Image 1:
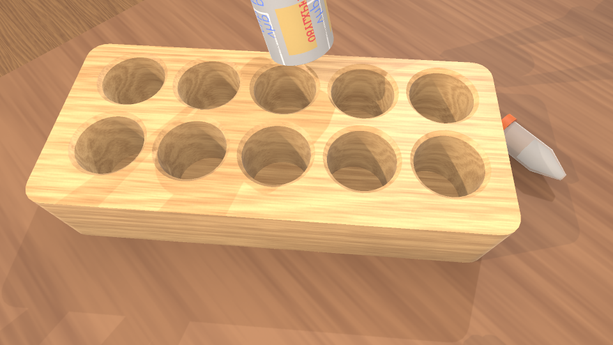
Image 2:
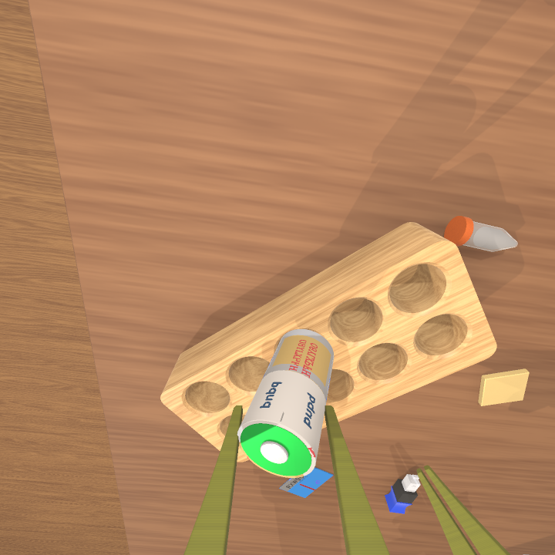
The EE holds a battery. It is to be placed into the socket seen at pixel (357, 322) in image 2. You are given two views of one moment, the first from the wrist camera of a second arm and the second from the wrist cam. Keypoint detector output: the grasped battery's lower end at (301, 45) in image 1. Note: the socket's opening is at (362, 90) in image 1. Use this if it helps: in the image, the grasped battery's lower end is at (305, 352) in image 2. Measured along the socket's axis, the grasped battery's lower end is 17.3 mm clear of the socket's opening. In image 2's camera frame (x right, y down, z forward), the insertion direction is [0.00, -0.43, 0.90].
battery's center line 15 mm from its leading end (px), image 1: (294, 18)
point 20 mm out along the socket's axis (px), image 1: (368, 62)
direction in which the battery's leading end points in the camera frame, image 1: [0.23, 0.62, 0.75]
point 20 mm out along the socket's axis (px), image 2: (366, 343)
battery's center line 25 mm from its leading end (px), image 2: (295, 383)
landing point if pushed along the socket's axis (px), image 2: (303, 334)
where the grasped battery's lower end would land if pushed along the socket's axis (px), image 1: (302, 70)

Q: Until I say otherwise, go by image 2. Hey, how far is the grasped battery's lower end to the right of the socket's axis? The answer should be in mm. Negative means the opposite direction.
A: -35

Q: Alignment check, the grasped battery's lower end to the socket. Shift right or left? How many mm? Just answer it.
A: 35 mm right

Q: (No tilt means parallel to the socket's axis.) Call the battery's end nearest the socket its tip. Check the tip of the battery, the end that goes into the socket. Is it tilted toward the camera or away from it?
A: Away from it

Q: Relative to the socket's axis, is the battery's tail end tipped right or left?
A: left
